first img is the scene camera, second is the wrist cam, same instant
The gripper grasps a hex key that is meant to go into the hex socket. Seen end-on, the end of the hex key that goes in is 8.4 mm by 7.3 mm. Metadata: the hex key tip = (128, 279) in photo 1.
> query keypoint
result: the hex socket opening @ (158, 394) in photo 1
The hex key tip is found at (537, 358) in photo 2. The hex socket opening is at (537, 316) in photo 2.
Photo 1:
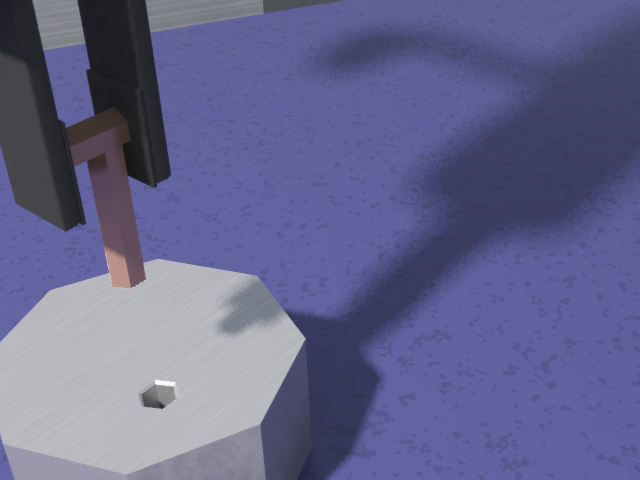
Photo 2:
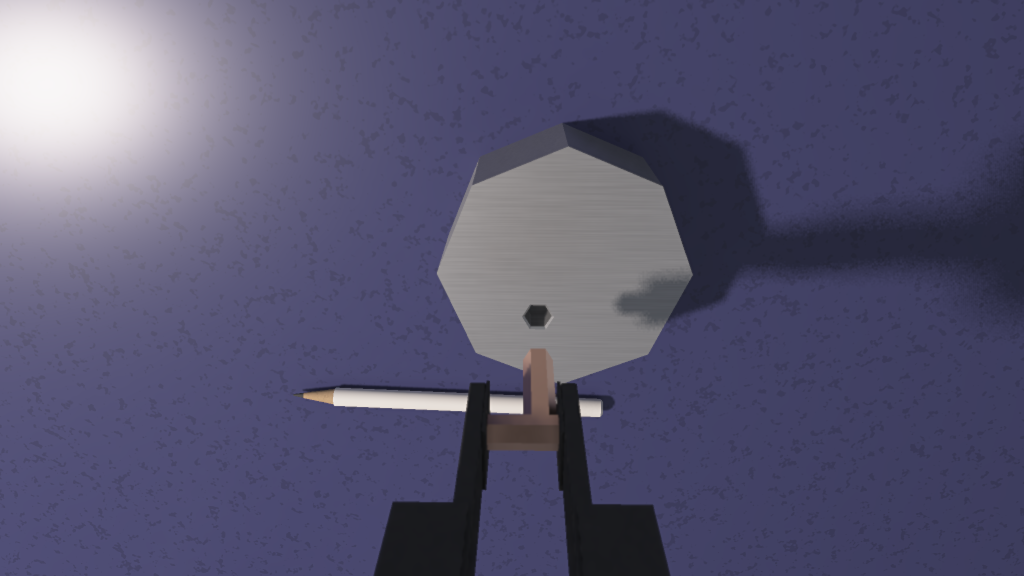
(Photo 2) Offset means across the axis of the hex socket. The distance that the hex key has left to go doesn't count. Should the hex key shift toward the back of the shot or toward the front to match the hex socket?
Toward the back

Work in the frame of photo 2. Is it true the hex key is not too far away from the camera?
Yes

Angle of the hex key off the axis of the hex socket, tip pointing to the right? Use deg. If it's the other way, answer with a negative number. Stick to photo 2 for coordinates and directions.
0
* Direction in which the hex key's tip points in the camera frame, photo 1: [0.04, 0.83, 0.55]
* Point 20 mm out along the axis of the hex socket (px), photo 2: (539, 345)
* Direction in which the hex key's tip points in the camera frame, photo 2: [0.02, -0.40, 0.92]
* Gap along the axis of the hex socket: 33 mm
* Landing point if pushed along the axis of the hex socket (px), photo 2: (536, 309)
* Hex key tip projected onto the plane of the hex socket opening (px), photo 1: (149, 390)
